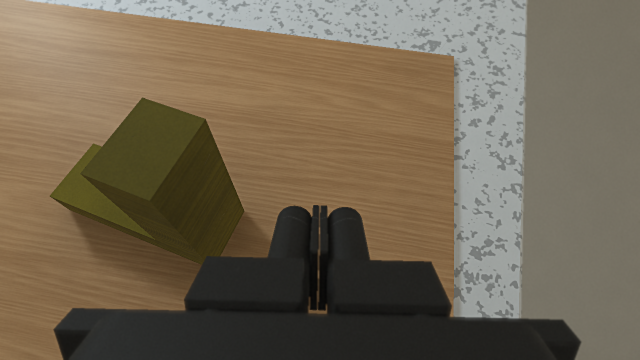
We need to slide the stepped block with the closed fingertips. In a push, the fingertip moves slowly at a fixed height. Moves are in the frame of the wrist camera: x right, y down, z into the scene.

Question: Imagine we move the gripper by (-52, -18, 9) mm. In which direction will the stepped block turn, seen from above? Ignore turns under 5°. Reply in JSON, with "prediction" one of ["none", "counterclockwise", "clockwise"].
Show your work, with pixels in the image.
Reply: The push goes from (319, 230) to (163, 171).
In the image, it goes mostly left.
The center of mass is at (163, 196). Projected to the push's height, it's at (132, 160).
The push's line passes through the center of mass.
Pushing left, through the center of mass, slides it with almost no turn.
Answer: {"prediction": "none"}
